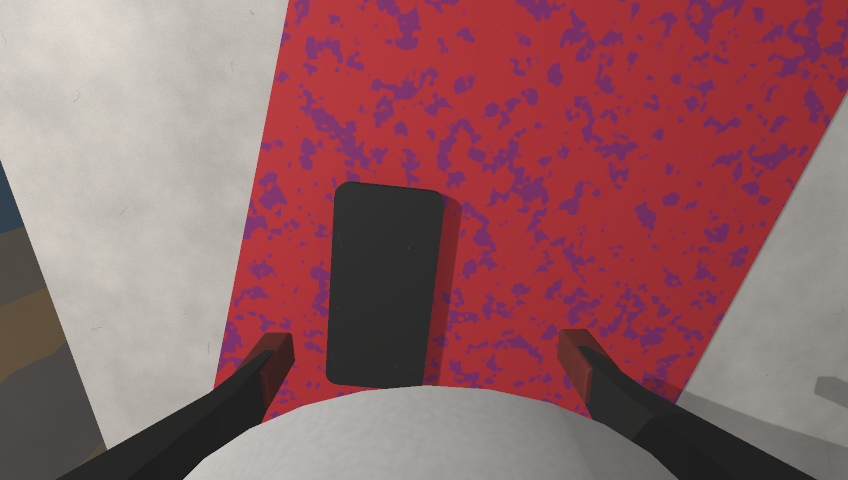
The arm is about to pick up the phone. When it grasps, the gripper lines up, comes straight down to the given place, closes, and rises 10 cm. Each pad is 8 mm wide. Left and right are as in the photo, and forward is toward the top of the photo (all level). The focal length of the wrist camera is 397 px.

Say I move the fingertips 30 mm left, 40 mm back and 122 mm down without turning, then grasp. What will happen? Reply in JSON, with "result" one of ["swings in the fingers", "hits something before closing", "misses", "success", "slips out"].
{"result": "success"}

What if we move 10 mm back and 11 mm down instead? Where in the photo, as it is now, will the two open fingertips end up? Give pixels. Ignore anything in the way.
[306, 355] and [544, 352]

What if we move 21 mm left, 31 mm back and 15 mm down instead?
[258, 400] and [482, 397]

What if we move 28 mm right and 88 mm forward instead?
[371, 51] and [692, 47]

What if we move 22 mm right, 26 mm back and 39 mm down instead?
[377, 353] and [573, 350]
